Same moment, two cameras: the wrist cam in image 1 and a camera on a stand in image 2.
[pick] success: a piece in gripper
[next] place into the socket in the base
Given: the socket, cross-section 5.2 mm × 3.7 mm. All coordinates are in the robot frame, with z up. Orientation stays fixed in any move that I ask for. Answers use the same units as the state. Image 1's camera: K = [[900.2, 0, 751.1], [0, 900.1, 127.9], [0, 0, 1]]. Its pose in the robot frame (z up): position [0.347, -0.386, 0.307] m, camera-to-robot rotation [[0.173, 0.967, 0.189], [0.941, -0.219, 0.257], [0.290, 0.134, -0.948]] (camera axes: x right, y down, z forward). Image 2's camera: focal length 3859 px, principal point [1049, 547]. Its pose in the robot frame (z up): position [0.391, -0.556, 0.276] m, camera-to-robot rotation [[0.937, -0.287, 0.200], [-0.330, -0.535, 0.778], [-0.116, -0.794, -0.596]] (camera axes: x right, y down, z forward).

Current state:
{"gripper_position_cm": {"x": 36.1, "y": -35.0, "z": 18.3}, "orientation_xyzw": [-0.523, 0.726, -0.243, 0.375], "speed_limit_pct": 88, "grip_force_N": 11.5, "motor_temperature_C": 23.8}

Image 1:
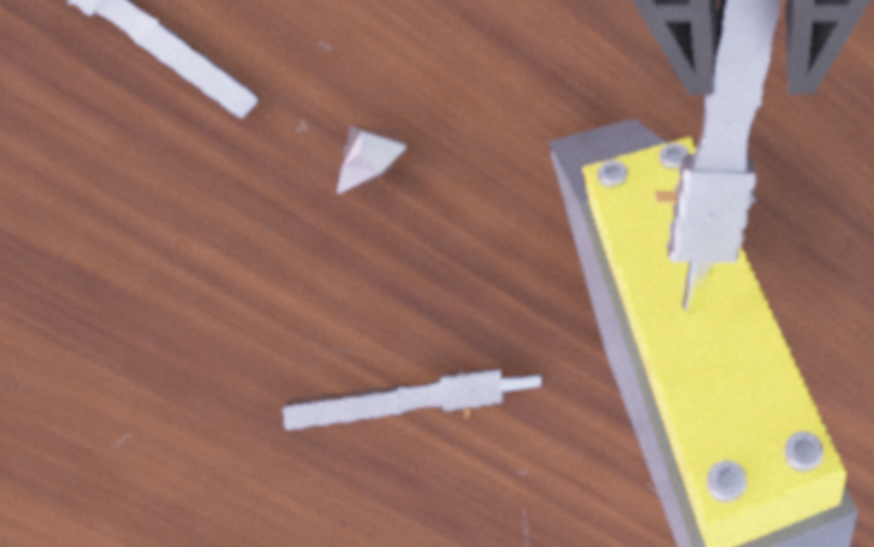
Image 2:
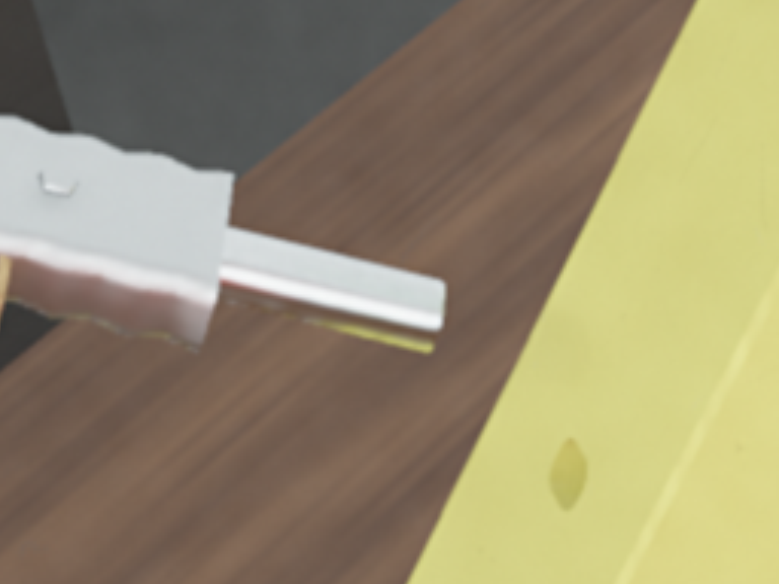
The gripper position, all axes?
{"x": 36.1, "y": -35.0, "z": 18.3}
